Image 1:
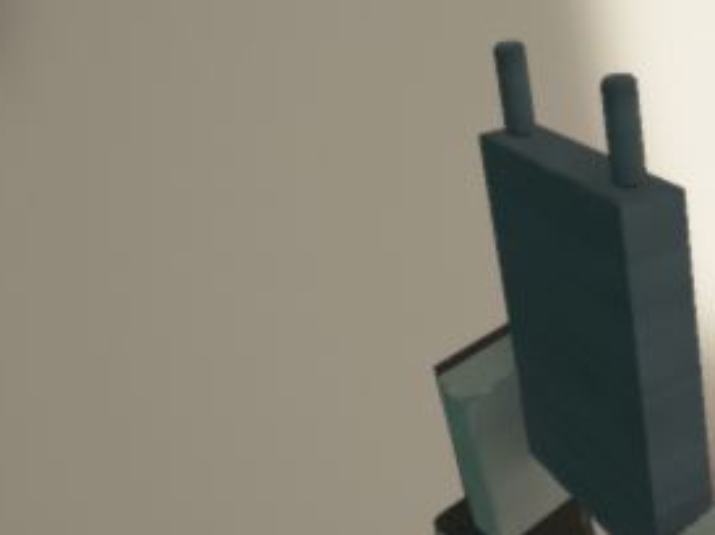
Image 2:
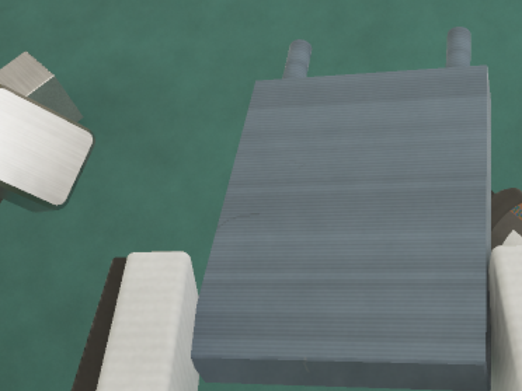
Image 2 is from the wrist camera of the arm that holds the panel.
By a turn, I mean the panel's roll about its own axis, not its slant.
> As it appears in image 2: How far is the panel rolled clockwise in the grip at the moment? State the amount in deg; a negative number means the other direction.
-11
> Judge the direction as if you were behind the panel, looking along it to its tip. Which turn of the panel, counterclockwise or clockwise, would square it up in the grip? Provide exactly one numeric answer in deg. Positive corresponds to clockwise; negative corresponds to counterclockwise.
11
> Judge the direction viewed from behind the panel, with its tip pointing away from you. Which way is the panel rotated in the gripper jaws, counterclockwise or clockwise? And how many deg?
11° counterclockwise
